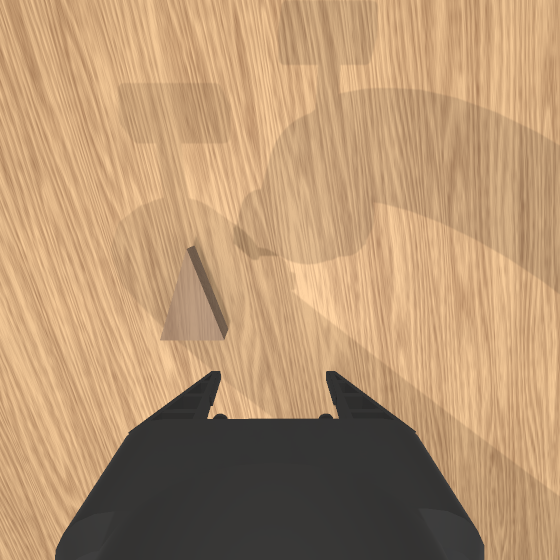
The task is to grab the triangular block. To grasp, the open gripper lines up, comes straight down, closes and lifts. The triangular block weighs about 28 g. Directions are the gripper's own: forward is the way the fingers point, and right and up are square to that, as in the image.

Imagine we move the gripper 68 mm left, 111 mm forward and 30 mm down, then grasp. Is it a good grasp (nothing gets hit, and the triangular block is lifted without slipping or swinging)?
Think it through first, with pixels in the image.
Open fingertips: (162, 340) and (224, 340)
Their height above the table: 11 mm
Way in: clear.
Between the pads: nothing. They close 3 mm to the side of it.
Answer: No.

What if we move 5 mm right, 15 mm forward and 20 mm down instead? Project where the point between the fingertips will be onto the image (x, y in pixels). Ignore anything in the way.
(281, 393)

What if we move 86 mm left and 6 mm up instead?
(97, 364)
